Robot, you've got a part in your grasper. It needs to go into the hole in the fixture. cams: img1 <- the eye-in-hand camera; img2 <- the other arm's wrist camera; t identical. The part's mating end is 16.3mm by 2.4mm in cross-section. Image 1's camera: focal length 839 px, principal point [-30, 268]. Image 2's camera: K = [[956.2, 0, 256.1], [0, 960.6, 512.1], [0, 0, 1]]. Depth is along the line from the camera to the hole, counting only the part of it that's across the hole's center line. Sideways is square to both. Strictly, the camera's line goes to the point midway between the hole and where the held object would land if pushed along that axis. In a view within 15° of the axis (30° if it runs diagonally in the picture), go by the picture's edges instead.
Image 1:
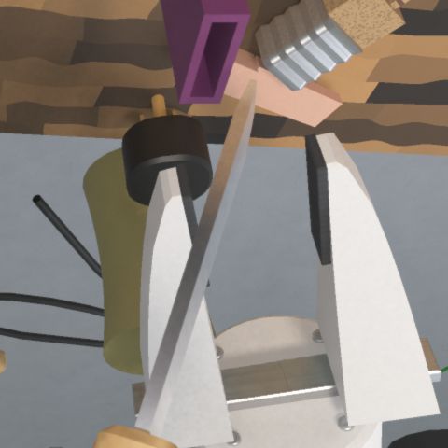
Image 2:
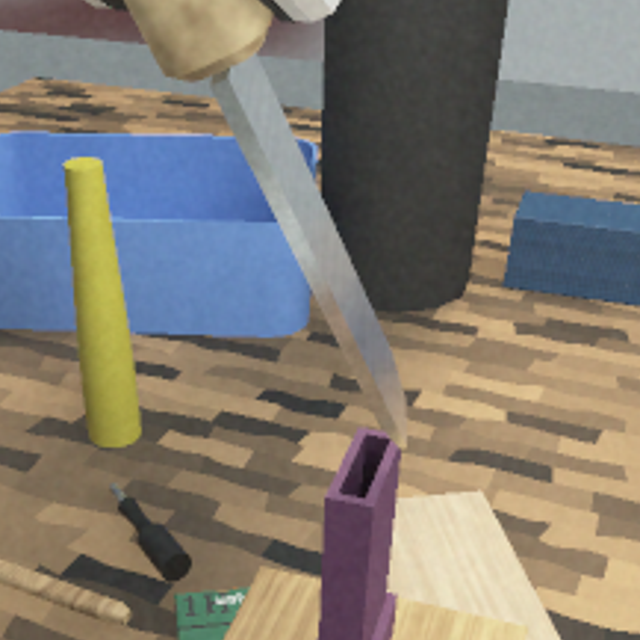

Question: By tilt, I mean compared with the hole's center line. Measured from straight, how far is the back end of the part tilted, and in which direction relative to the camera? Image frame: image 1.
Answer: 7.0°, away from the camera
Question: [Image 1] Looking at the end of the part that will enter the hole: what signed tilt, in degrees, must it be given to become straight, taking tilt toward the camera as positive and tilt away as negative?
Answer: -7.0°
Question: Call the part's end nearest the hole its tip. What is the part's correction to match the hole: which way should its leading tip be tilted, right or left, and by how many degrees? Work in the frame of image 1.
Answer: Left, 25.2 degrees
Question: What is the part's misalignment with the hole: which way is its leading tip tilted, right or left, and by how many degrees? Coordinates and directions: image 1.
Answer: Right, 25.2 degrees
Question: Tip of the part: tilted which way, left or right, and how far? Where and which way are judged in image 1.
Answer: 25.2° to the right
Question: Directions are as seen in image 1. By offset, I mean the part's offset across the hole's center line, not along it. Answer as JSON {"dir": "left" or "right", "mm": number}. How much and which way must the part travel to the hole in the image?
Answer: {"dir": "left", "mm": 5.3}
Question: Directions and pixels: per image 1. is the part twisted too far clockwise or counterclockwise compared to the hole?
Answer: counterclockwise
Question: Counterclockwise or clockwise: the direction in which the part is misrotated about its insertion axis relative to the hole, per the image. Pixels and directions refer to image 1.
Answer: counterclockwise
